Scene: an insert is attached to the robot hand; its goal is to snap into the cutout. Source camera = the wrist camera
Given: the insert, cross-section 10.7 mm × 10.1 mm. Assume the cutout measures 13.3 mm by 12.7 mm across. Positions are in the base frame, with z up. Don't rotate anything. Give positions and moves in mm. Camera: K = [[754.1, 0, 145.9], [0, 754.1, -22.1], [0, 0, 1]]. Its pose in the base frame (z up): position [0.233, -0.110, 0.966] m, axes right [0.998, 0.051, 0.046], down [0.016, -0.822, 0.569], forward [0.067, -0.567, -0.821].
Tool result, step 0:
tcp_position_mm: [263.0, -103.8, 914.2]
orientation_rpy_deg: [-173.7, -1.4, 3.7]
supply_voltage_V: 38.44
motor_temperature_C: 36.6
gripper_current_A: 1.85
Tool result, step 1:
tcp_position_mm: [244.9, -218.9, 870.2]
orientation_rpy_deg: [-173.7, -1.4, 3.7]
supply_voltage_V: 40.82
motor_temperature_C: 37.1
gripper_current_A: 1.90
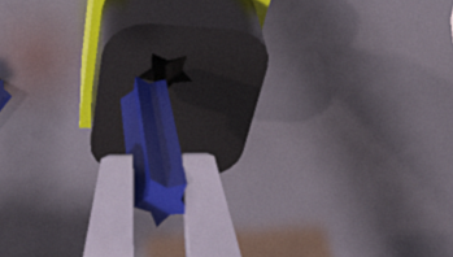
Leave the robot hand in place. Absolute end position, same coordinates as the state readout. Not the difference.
[244.9, -218.9, 870.2]
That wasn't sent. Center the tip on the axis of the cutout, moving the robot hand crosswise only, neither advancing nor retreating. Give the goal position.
[250.2, -222.0, 870.2]
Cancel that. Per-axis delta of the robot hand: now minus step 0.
[-18.1, -115.1, -44.0]
